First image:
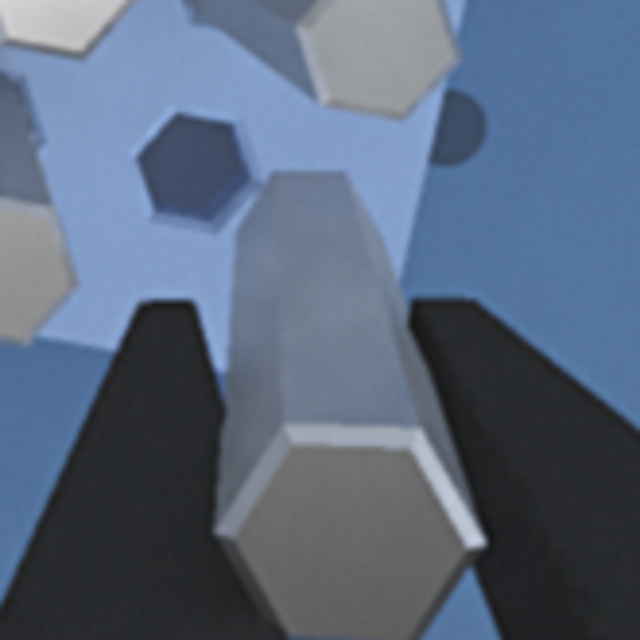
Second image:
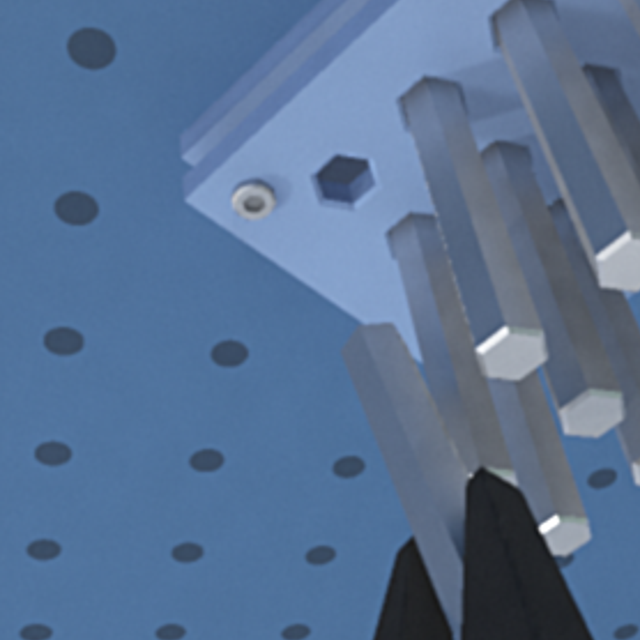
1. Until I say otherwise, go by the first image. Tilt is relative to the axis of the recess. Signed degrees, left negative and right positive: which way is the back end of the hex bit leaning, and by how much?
-9°
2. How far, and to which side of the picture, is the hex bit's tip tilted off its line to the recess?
9° to the right
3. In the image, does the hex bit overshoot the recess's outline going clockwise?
No.
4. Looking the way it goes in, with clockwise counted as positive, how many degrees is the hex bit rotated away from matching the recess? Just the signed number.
-11
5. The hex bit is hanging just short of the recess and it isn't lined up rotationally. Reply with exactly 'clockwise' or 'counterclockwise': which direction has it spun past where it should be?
counterclockwise
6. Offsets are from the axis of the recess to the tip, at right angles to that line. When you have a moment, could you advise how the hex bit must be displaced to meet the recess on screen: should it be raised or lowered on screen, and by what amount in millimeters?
Lowered, 1.1 mm
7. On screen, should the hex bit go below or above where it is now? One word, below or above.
below
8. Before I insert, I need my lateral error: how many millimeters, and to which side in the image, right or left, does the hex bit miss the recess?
2.5 mm, right
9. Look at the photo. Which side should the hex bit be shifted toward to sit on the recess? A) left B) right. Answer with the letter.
A
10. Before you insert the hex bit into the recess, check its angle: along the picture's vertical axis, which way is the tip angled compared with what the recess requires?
Down
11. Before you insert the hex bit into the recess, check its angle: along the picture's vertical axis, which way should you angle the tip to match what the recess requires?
Up
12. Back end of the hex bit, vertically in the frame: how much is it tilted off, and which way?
2°, up
